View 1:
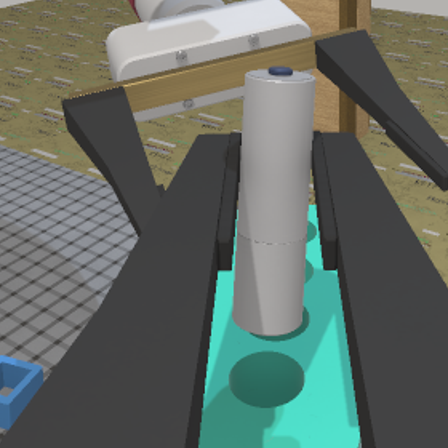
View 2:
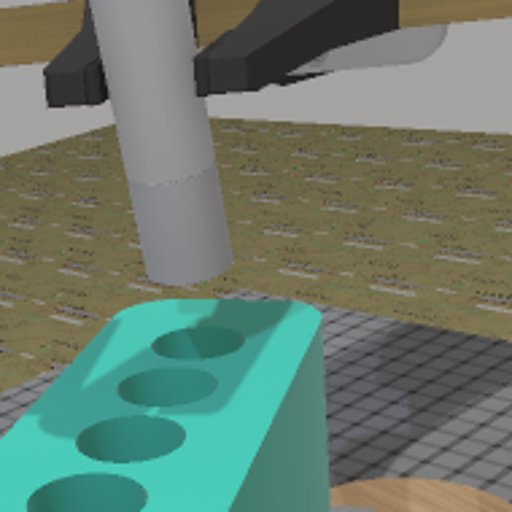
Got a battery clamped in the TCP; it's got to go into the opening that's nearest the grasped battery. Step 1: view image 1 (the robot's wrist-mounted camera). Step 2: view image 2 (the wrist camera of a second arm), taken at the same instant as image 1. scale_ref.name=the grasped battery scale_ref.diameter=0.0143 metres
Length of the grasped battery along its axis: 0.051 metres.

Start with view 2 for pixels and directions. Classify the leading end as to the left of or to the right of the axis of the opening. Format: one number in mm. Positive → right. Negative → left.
-0.3

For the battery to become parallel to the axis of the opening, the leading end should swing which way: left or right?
Left

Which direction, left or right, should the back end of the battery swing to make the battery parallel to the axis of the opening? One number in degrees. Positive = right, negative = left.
5

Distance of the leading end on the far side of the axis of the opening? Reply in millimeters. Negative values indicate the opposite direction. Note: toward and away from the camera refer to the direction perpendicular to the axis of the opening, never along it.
-0.2

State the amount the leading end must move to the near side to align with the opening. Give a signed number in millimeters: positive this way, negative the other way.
-0.2

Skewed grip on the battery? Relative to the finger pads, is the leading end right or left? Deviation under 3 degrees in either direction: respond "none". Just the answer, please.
Right

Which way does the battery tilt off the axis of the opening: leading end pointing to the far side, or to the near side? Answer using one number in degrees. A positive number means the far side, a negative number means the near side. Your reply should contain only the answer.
9
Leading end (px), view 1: (267, 318)
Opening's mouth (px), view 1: (266, 378)
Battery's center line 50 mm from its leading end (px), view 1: (280, 74)
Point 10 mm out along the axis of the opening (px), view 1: (266, 335)
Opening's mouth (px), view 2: (197, 342)
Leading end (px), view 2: (189, 267)
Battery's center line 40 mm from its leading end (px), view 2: (145, 34)
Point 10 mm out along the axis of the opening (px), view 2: (193, 286)
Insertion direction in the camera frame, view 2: [0.14, 0.94, 0.32]
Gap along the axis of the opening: 13.6 mm
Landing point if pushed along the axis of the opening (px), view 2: (196, 343)
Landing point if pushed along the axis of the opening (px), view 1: (268, 377)
